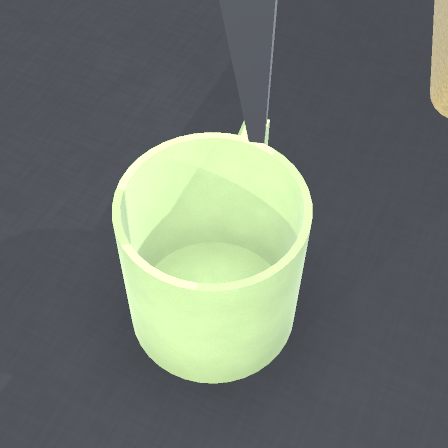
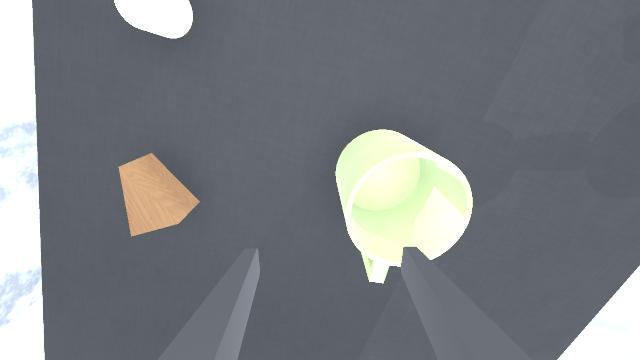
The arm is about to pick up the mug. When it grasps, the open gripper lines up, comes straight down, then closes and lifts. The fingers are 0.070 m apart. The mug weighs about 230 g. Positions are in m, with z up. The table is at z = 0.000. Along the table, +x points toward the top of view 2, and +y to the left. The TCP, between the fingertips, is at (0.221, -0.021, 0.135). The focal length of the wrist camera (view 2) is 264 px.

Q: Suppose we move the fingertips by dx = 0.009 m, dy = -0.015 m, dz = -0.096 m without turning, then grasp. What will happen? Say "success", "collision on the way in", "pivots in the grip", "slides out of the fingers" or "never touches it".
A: success

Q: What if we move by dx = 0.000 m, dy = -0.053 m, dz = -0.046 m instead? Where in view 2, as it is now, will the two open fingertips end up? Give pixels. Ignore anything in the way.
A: (353, 214) and (459, 213)

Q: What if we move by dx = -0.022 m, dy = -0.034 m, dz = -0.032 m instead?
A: (325, 257) and (435, 255)

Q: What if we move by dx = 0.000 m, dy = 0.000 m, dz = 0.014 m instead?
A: (252, 279) and (411, 277)

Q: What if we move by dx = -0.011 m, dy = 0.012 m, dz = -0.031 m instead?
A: (251, 242) and (365, 241)
